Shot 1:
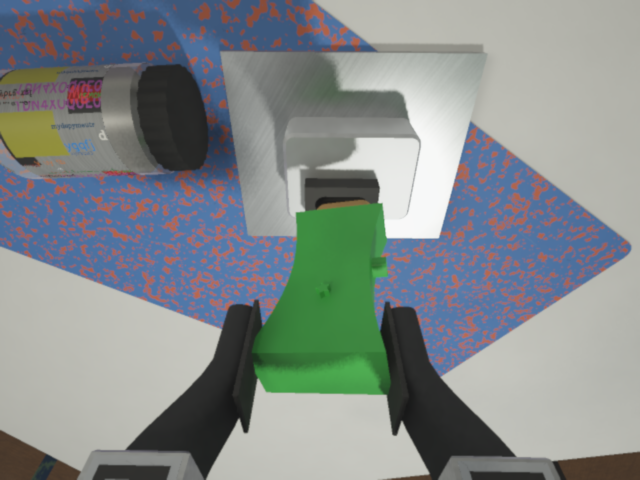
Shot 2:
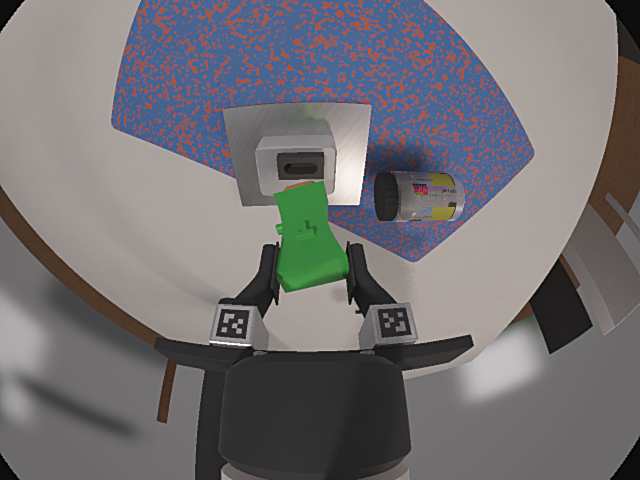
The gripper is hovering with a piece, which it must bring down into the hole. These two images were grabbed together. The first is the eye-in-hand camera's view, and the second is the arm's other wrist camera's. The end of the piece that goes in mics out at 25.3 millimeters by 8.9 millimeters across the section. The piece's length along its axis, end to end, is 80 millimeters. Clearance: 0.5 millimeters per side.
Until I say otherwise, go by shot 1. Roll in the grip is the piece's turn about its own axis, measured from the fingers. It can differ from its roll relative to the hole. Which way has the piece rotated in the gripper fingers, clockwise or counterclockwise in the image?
Counterclockwise

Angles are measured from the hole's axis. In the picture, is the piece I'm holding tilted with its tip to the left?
No

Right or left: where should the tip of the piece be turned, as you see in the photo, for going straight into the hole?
left

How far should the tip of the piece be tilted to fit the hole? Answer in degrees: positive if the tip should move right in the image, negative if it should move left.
-7°

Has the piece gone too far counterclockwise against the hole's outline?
Yes

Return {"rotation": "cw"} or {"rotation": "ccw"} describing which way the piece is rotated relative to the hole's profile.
{"rotation": "ccw"}

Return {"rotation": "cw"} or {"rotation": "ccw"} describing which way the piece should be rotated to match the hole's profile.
{"rotation": "cw"}

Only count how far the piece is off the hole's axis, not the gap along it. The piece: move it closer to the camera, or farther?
Farther

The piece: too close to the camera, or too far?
Too close

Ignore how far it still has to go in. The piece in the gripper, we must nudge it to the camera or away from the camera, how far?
Away from the camera, 7 mm.

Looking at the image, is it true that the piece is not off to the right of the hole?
No

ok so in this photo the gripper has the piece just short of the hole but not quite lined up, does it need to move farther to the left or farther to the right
farther to the left
